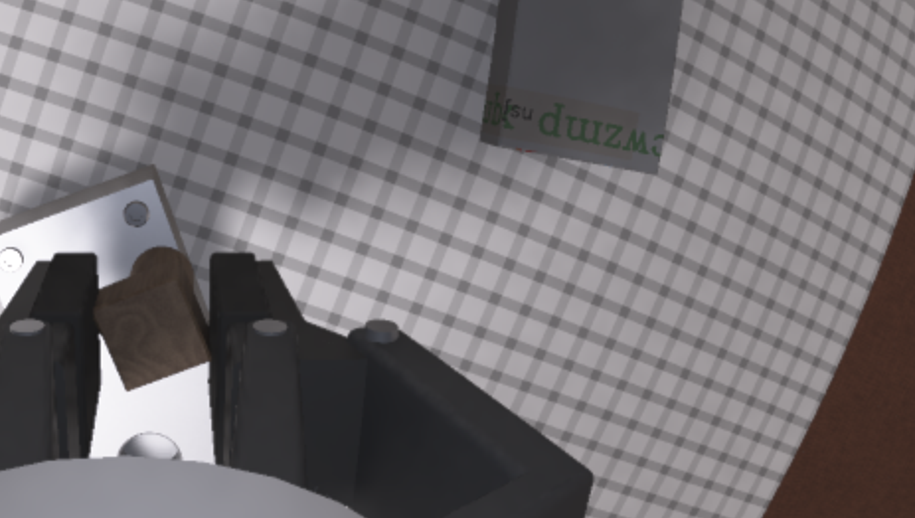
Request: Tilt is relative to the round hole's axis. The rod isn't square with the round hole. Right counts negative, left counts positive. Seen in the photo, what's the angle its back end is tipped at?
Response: 2°
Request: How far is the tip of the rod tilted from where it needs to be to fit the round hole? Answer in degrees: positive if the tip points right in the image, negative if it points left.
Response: +2°
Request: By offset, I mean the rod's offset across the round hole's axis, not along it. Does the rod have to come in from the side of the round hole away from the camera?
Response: No
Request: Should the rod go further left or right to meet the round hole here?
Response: left
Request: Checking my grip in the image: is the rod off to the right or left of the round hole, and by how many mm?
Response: Right, 1.2 mm
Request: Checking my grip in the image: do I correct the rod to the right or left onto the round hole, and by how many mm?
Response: Left, 1.2 mm
